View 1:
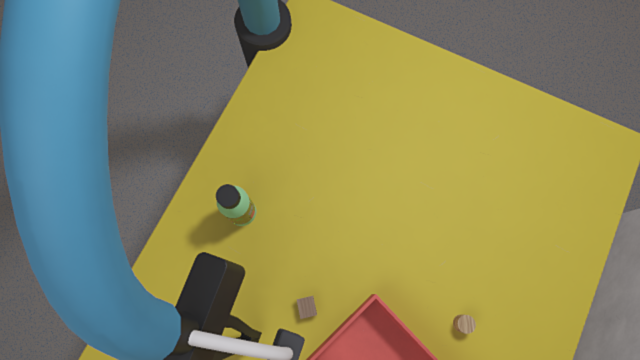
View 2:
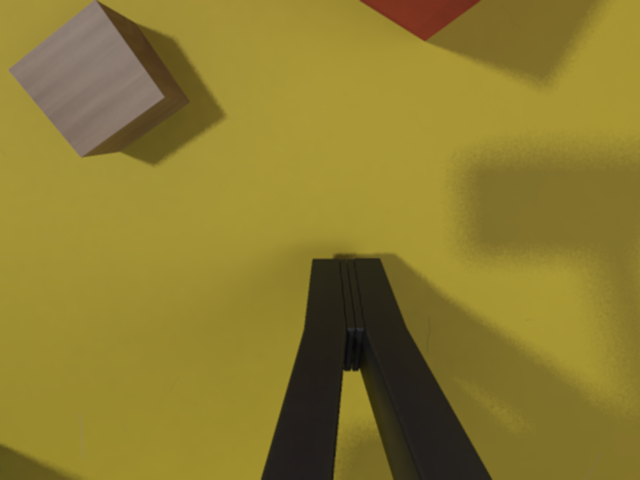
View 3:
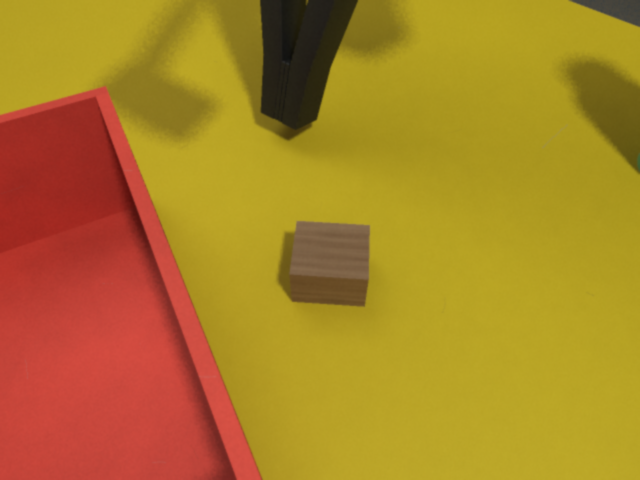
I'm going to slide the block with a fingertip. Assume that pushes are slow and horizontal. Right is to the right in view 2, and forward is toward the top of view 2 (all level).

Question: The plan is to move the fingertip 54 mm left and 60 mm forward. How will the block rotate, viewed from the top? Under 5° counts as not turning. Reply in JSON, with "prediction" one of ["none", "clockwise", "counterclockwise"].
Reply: {"prediction": "counterclockwise"}

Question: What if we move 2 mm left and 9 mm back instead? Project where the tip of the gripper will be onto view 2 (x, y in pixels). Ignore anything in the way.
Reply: (337, 305)
